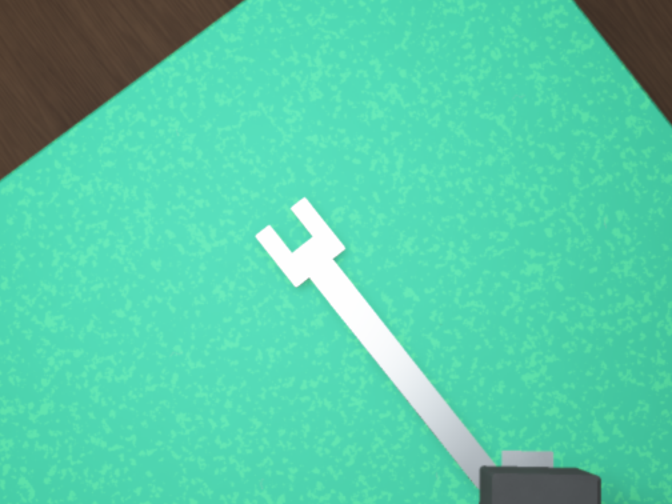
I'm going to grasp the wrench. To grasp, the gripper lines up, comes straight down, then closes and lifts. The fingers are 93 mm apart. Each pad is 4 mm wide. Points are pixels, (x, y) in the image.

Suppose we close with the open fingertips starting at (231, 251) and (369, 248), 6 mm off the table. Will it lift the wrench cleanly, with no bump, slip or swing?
No.
